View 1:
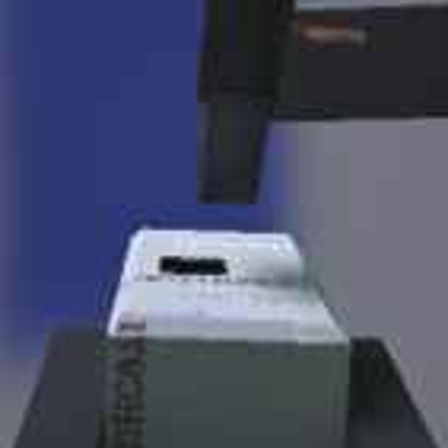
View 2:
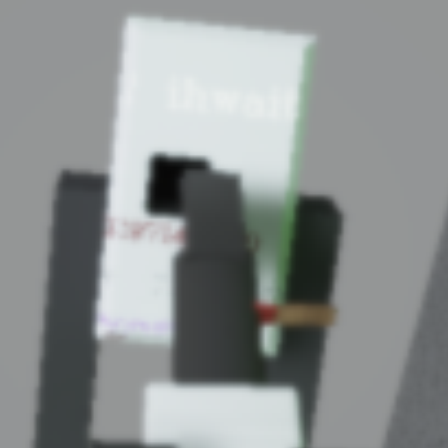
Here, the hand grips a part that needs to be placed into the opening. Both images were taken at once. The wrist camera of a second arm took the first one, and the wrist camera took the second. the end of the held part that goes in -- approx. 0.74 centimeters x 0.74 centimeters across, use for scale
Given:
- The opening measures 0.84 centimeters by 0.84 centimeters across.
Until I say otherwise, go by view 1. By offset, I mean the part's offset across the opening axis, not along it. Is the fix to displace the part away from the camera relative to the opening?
No
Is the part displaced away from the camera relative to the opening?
Yes
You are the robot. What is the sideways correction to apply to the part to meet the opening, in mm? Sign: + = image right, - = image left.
-3.9 mm
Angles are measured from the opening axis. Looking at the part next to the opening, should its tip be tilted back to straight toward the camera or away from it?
Its tip should be tilted back toward the camera.
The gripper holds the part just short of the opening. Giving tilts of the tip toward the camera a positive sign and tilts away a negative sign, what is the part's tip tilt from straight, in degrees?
-30°
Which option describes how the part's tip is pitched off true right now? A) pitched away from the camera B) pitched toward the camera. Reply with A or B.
A
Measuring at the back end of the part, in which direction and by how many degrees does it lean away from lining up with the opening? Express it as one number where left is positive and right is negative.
-3°
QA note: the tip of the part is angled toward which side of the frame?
Left
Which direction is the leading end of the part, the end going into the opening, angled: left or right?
left
